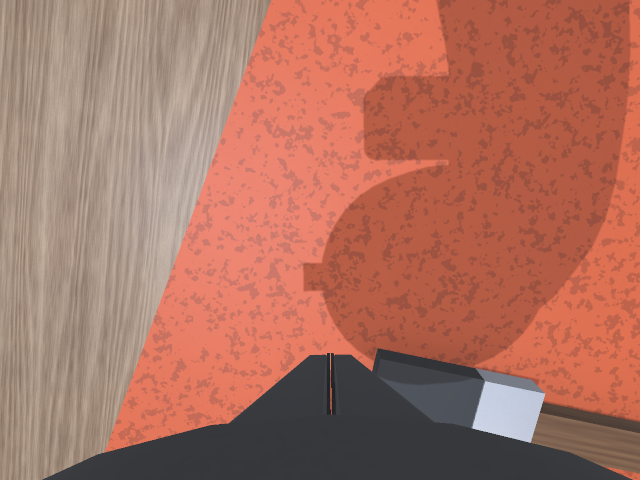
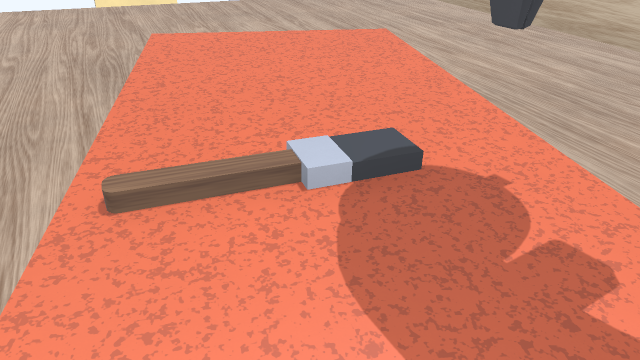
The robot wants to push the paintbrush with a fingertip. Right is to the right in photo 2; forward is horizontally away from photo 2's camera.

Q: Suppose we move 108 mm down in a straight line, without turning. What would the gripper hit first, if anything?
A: The table
